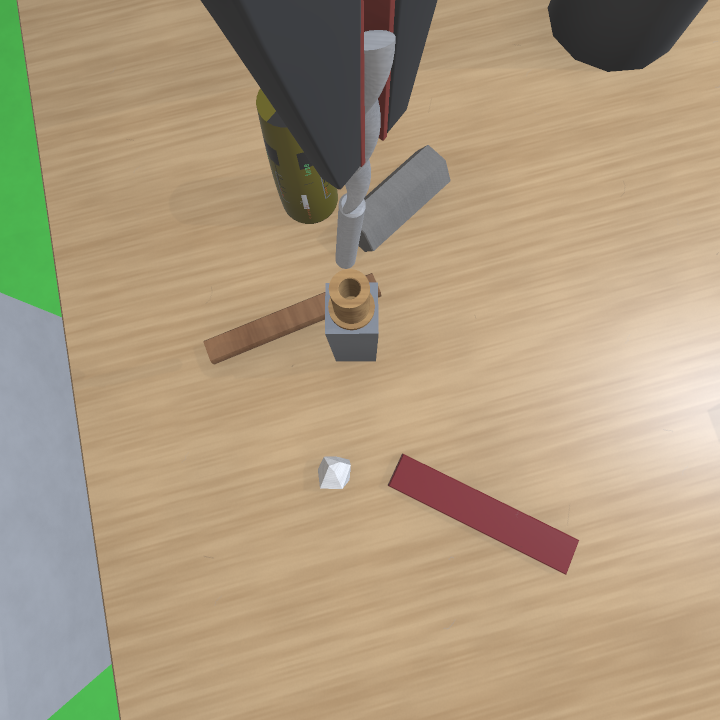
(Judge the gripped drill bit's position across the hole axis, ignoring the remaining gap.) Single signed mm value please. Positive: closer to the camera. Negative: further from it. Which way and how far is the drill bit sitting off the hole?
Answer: -2.1
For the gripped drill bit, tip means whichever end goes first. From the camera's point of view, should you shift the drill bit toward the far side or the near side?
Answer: The near side
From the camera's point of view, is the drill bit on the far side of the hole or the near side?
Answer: The far side
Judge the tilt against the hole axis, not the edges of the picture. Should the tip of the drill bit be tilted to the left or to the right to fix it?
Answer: The tip should be tilted to the right.
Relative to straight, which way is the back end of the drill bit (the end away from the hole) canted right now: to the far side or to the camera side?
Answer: Camera side
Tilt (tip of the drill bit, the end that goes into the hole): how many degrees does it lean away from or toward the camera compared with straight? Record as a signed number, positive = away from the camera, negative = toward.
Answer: 3°
